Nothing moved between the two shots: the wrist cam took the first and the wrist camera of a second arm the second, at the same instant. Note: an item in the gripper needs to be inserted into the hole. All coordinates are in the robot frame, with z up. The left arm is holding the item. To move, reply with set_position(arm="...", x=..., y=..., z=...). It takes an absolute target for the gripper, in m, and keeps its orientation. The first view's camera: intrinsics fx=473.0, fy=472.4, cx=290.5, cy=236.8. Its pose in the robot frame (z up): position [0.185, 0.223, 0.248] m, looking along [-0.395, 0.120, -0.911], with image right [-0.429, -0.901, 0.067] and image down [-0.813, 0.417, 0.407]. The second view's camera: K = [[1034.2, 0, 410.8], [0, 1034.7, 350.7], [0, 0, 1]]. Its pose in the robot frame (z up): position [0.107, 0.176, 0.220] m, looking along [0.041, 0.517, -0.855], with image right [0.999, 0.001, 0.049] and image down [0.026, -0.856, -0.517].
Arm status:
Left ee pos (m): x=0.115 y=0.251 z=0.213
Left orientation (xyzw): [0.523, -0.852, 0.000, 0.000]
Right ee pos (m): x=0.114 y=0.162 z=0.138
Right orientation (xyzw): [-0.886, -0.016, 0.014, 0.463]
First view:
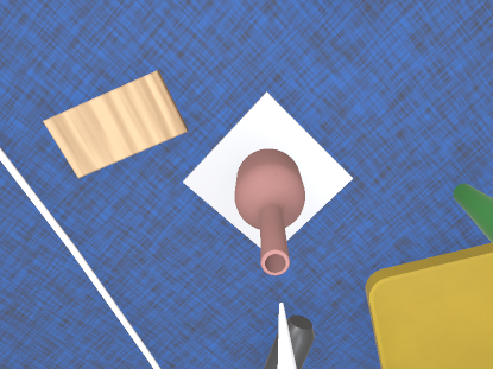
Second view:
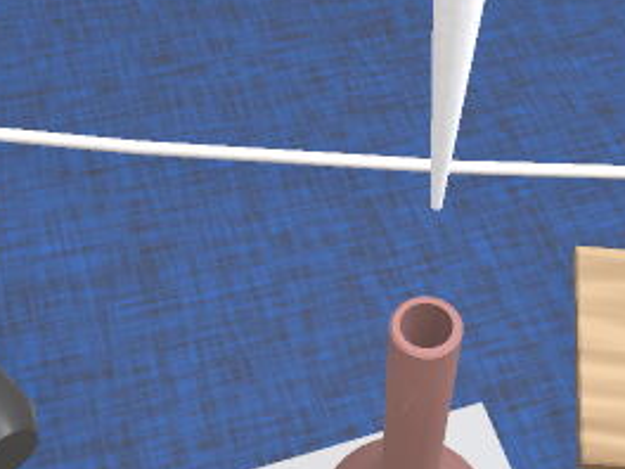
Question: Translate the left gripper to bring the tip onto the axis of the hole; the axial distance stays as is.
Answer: set_position(arm="left", x=0.116, y=0.252, z=0.213)
